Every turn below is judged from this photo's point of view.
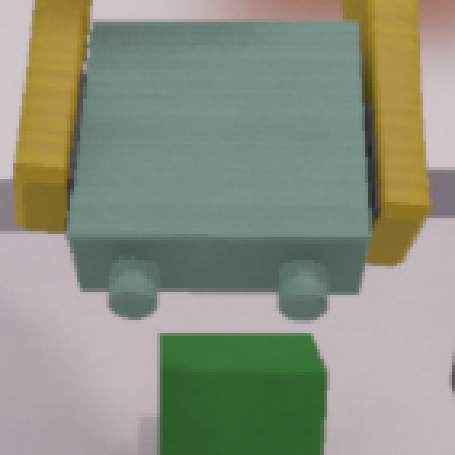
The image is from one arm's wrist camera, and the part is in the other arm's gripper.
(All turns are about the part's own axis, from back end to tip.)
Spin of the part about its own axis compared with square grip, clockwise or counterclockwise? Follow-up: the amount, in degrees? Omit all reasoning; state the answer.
9° counterclockwise
